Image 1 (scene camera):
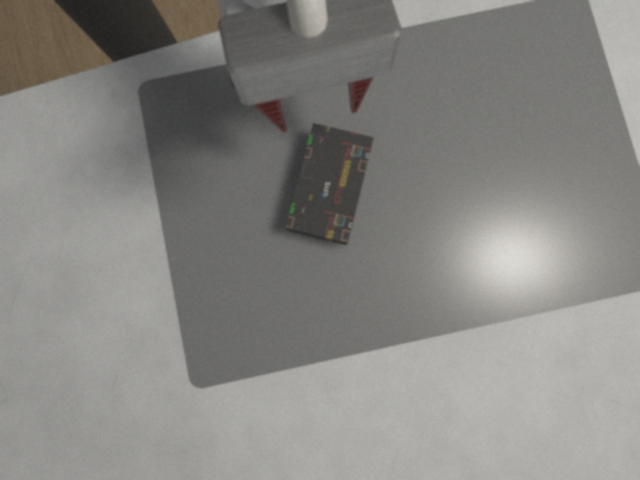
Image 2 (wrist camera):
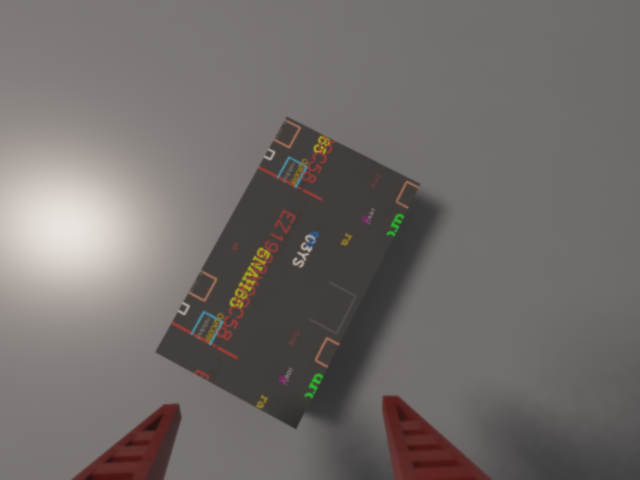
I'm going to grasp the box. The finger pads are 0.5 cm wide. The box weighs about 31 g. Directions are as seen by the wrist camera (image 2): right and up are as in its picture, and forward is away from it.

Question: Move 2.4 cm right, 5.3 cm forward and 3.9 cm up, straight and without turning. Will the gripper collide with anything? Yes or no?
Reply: Yes

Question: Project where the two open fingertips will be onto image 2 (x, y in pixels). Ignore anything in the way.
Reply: (289, 250) and (428, 245)

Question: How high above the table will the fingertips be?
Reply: 1.7 cm
